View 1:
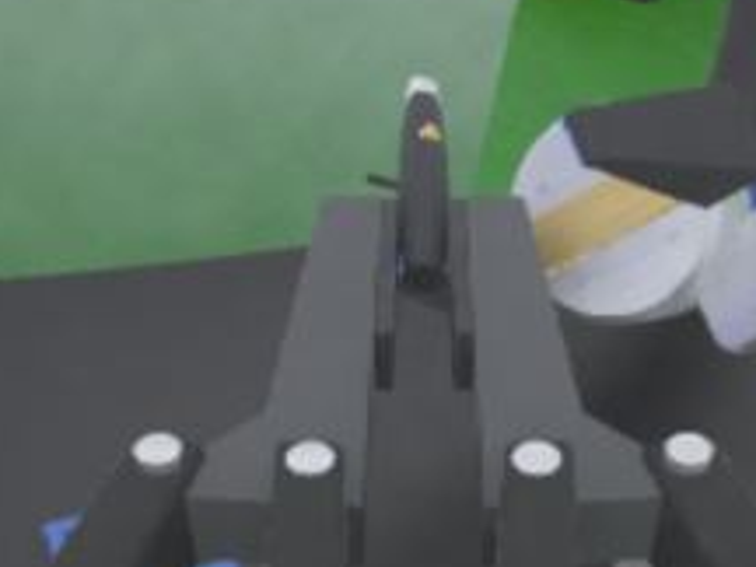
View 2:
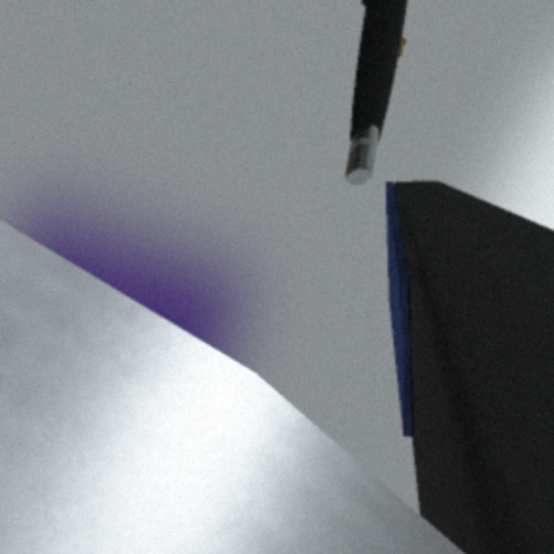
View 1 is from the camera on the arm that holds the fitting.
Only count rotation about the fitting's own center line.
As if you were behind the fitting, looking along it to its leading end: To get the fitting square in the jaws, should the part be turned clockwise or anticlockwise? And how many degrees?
anticlockwise, 18°
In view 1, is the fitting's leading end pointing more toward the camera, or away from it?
away
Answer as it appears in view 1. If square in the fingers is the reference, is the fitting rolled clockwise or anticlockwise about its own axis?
clockwise
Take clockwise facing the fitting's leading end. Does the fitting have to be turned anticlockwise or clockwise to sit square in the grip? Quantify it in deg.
clockwise, 18°
